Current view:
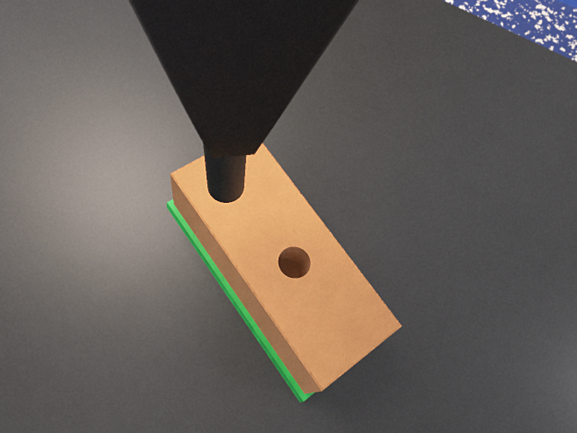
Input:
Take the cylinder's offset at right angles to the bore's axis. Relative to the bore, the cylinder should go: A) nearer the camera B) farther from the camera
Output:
A

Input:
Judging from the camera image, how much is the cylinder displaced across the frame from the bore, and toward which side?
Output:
27 mm toward the left

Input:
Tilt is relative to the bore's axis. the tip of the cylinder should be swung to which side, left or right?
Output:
left

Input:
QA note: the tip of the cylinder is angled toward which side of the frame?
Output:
Right
